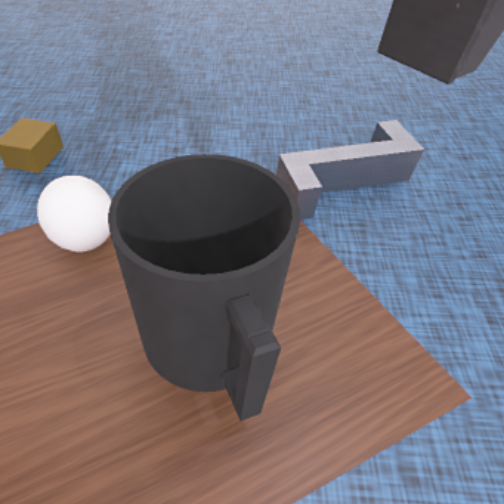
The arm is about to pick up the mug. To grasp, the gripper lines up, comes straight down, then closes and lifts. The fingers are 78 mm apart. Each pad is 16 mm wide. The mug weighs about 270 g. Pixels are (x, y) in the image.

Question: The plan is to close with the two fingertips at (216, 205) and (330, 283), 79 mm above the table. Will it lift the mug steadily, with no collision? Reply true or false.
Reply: false
